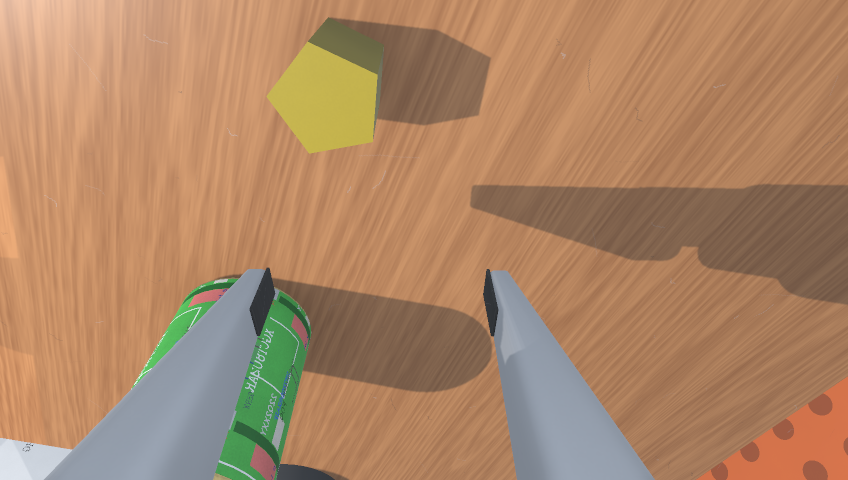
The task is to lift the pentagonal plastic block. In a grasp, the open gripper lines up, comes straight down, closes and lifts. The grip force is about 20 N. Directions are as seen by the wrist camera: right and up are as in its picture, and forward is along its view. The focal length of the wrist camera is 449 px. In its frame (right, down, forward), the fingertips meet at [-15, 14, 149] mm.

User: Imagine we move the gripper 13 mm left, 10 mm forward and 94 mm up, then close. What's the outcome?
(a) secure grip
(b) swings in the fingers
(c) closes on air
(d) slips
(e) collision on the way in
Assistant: d

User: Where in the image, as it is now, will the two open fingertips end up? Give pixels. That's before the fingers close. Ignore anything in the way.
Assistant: [244, 12] and [443, 16]

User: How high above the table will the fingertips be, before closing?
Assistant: 15 mm

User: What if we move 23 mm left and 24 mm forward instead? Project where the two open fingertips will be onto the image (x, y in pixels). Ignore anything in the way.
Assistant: [235, 274] and [418, 275]

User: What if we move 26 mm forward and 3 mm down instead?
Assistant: [295, 282] and [475, 283]

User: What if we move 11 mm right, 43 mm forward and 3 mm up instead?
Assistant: [331, 264] and [495, 265]

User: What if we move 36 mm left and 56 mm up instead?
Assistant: [164, 109] and [377, 112]
